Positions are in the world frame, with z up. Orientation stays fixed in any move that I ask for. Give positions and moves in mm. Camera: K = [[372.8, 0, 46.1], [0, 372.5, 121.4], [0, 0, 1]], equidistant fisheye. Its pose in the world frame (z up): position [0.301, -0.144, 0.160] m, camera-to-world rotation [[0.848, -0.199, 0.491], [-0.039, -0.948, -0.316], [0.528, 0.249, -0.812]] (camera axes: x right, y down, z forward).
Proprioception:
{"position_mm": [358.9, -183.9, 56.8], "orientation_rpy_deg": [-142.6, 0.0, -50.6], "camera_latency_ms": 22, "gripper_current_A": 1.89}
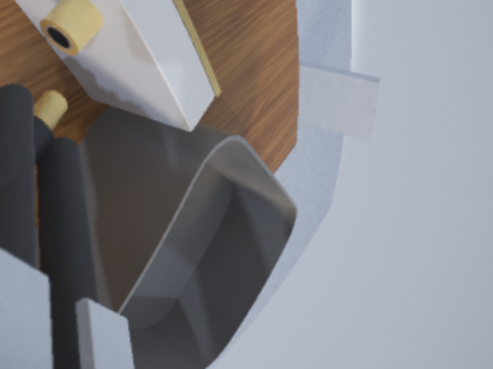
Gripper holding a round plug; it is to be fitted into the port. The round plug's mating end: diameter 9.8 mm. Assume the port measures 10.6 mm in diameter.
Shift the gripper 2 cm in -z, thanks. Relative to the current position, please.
[0.0, 0.0, -20.0]
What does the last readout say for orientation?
[-142.6, 0.0, -50.6]
